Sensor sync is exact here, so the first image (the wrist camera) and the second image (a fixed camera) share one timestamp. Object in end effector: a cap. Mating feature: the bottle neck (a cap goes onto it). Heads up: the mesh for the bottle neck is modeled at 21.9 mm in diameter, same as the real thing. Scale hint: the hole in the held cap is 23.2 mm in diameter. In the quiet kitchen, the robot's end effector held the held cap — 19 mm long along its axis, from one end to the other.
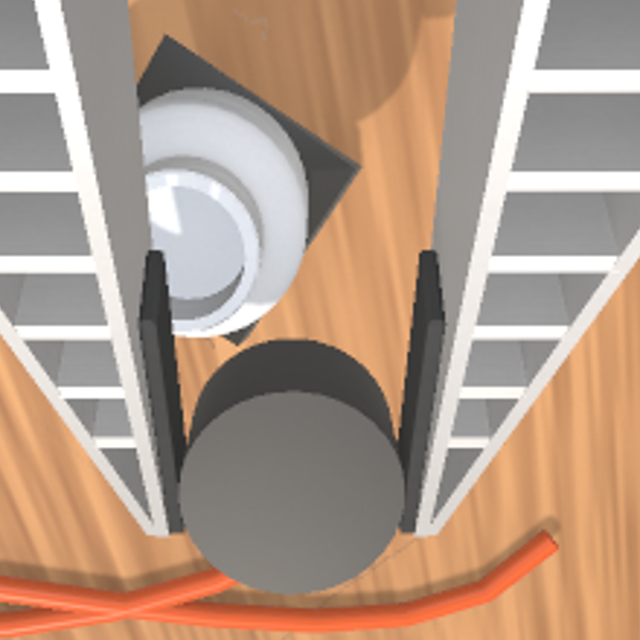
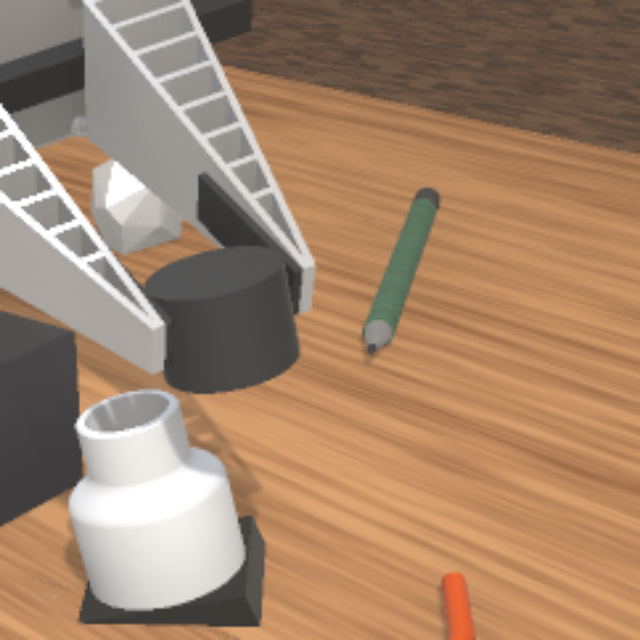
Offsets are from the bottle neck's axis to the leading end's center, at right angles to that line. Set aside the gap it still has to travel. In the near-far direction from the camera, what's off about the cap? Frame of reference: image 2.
It's too near the camera.

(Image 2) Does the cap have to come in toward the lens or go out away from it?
out

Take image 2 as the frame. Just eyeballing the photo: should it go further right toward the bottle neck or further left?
It should go further left.
